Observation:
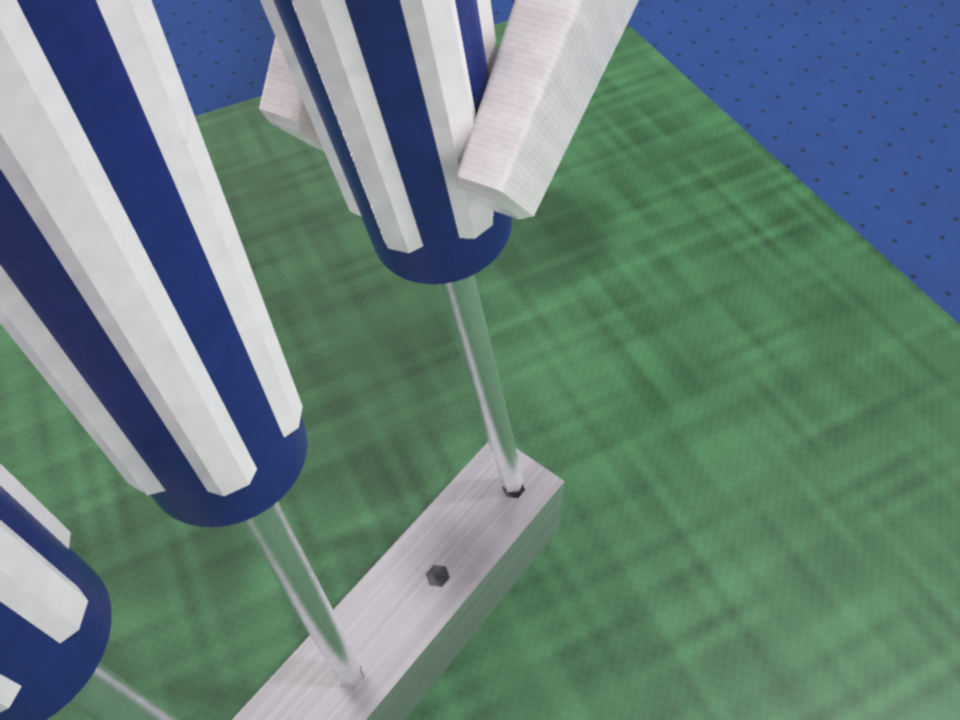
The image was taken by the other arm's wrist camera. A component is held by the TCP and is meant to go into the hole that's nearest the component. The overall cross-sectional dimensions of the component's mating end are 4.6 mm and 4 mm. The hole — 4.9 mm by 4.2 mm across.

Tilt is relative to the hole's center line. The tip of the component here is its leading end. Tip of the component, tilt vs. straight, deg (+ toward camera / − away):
-8°

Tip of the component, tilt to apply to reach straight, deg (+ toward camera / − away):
8°

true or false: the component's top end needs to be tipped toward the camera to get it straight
false

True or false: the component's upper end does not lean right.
true

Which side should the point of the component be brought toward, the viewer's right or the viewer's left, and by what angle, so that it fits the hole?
The viewer's left, 6°

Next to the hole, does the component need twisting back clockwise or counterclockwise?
clockwise

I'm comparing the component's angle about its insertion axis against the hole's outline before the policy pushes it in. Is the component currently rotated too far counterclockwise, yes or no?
Yes.

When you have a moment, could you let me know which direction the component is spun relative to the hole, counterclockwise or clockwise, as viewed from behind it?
Counterclockwise
